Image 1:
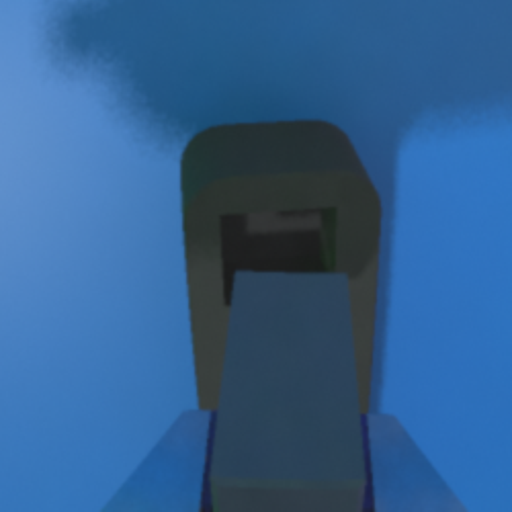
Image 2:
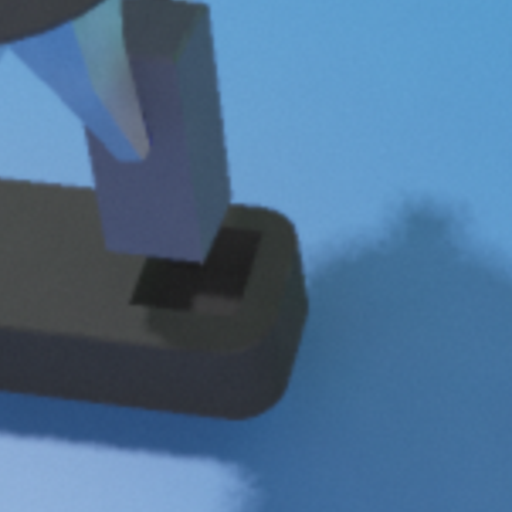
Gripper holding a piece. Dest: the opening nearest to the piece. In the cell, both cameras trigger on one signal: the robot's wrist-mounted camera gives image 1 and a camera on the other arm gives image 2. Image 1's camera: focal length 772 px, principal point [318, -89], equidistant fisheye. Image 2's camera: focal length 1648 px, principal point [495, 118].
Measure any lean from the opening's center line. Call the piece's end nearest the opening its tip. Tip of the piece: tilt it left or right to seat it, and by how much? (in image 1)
Left by 9°

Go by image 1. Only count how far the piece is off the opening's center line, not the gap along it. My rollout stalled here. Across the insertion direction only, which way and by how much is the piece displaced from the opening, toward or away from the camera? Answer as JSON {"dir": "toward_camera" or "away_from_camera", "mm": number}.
{"dir": "away_from_camera", "mm": 3}

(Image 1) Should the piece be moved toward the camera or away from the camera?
toward the camera
